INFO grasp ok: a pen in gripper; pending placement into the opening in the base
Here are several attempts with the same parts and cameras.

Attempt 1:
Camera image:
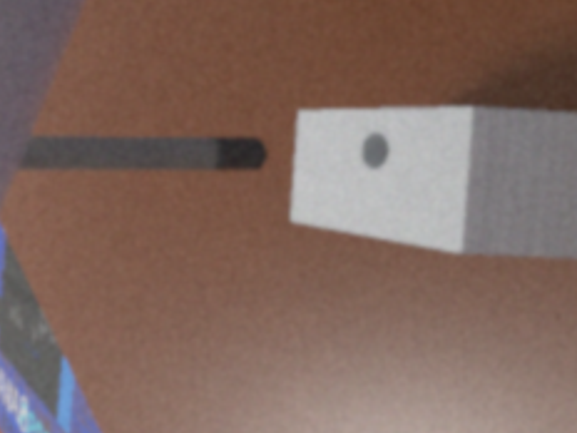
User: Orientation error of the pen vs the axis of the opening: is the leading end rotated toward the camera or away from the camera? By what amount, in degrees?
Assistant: Away, 2°
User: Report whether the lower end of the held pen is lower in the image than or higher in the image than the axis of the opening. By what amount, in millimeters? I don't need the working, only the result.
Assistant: Lower, 2.0 mm
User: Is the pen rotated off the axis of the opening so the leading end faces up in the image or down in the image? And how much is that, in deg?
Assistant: Up, 3°
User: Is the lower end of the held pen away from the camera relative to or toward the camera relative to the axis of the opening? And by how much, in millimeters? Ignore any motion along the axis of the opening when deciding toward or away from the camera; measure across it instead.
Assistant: Toward, 2.4 mm
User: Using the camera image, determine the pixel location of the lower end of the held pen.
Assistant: (260, 154)

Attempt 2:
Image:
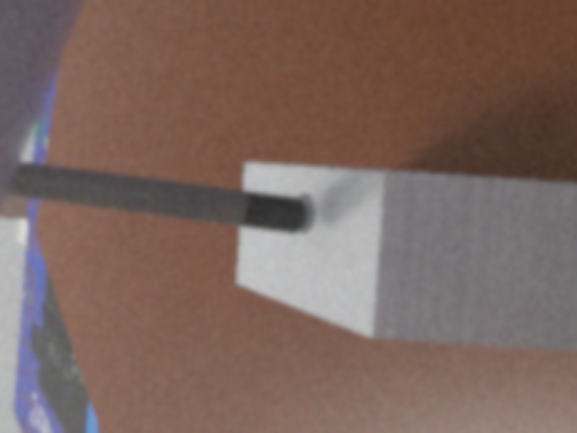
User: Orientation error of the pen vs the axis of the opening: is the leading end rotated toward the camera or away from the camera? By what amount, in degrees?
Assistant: Toward, 2°
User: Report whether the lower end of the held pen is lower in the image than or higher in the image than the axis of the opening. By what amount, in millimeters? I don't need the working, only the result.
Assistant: Lower, 0.6 mm
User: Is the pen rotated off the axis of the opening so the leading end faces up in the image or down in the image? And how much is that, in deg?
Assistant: Down, 4°
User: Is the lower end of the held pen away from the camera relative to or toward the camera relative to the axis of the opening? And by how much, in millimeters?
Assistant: Toward, 4.4 mm
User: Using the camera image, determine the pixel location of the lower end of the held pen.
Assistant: (300, 216)

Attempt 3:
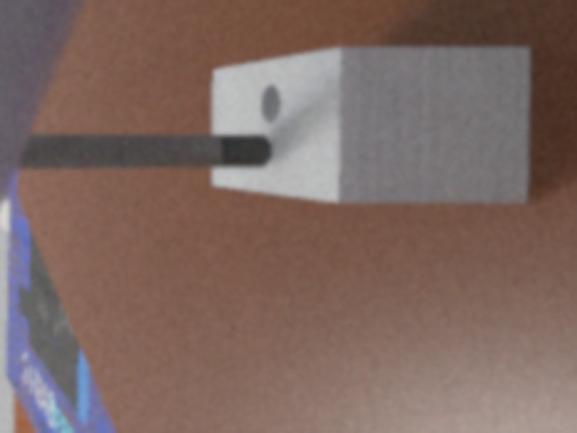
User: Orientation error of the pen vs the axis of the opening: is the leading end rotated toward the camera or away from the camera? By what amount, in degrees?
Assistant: Away, 6°
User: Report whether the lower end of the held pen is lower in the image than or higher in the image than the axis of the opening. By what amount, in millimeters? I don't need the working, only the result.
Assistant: Lower, 9.8 mm
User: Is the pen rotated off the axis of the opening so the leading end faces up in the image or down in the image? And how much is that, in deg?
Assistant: 0°
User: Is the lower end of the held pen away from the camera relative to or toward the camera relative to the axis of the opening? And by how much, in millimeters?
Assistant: Away, 0.4 mm
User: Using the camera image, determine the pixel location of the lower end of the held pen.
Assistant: (265, 151)
